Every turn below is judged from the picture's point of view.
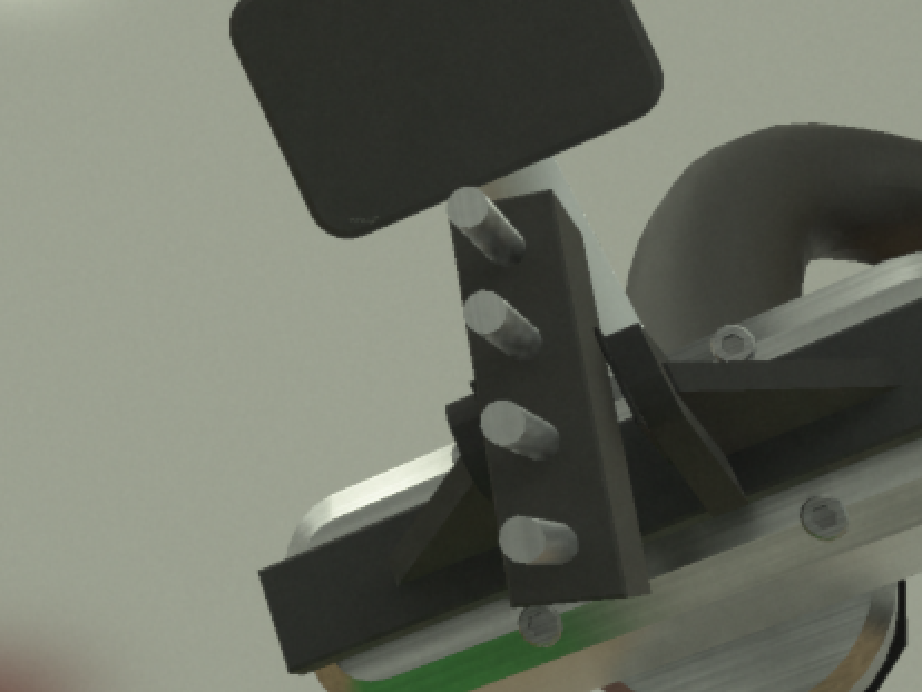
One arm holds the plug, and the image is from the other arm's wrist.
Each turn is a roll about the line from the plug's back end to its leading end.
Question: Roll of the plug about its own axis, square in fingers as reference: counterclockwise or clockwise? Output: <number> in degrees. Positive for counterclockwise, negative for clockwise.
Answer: -15
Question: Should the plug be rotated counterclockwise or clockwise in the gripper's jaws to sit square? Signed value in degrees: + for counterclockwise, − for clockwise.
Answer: 15
